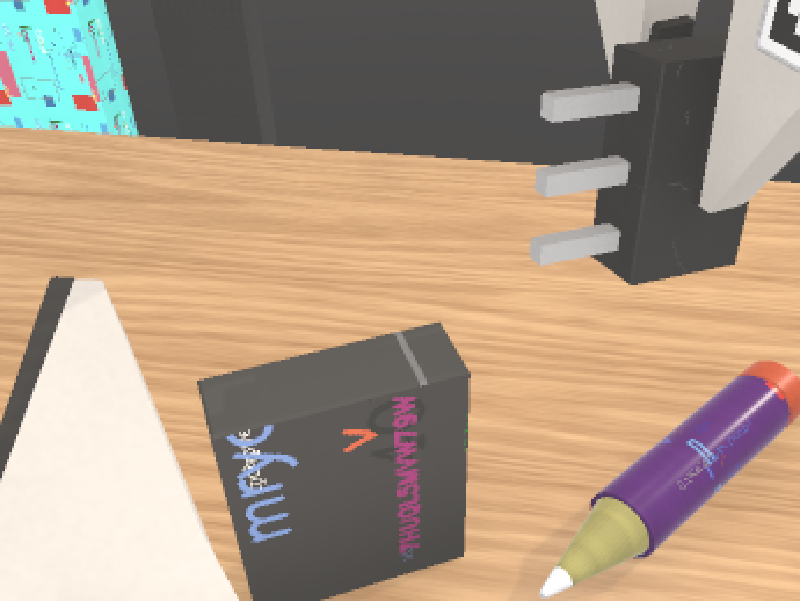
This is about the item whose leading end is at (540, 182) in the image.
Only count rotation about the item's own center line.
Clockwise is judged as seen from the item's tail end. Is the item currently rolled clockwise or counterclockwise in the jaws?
clockwise

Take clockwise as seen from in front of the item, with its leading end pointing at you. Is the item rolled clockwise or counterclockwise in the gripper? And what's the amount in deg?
counterclockwise, 8°

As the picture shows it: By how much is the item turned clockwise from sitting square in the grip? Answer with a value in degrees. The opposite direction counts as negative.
-8

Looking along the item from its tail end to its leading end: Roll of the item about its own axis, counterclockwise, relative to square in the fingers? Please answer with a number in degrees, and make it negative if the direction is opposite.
-8
